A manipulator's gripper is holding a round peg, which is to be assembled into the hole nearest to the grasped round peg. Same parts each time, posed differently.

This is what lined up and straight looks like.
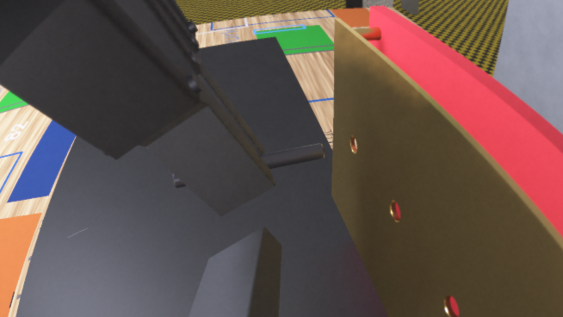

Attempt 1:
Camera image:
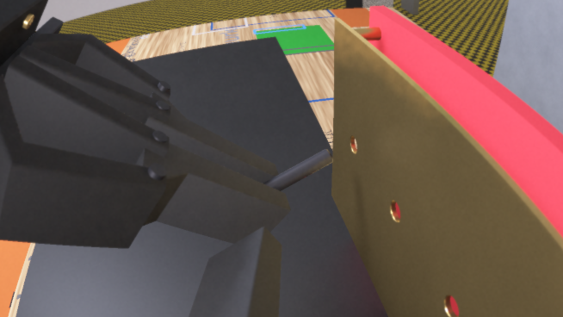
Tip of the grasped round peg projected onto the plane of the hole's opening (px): [353, 150]
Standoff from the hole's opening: 9.0 mm

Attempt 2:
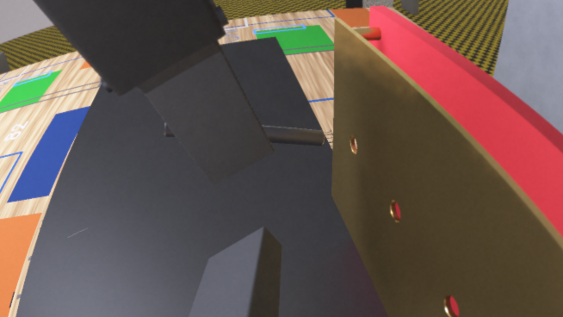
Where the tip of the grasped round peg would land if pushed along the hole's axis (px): [354, 132]
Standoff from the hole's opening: 12.1 mm

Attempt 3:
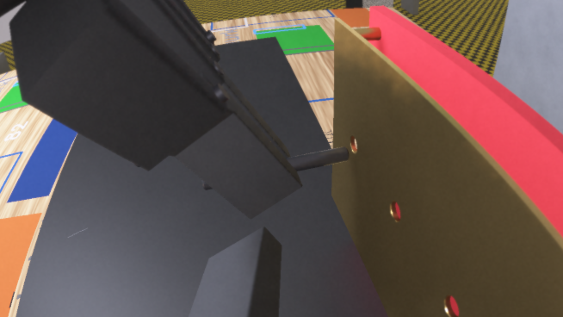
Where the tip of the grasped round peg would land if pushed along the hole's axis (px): [352, 152]
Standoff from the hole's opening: 2.4 mm

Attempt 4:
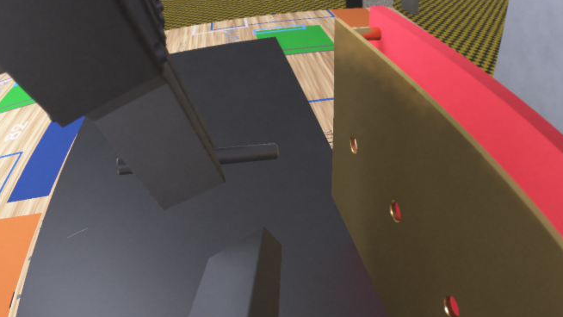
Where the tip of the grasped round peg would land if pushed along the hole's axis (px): [354, 136]
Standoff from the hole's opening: 28.7 mm

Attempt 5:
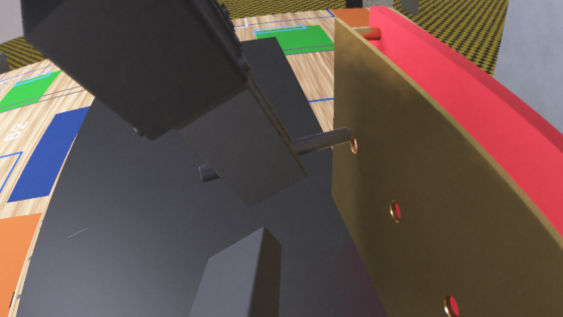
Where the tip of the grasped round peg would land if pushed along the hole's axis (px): [354, 132]
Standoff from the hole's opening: 2.1 mm
